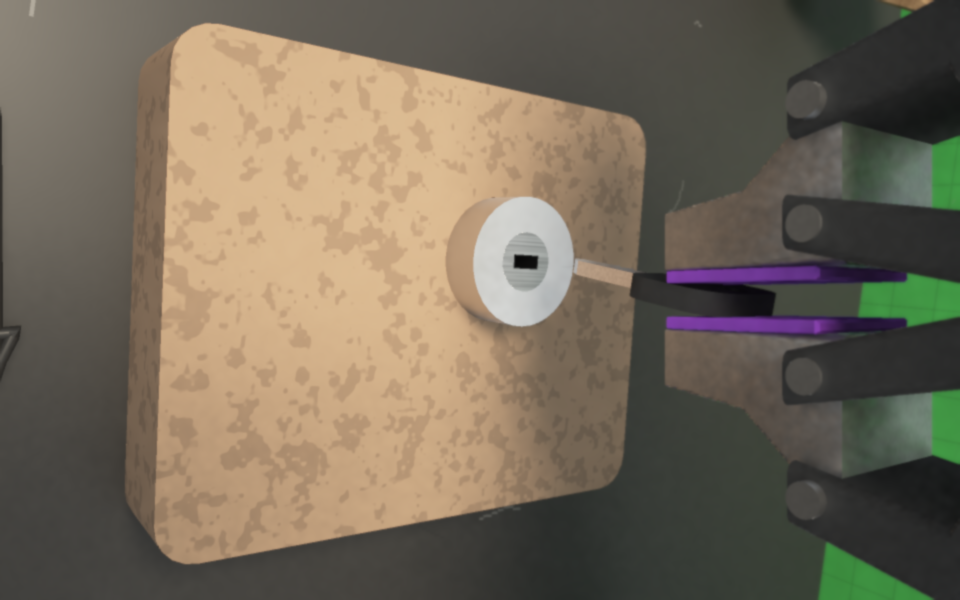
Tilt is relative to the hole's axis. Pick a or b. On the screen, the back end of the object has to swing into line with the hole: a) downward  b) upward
b
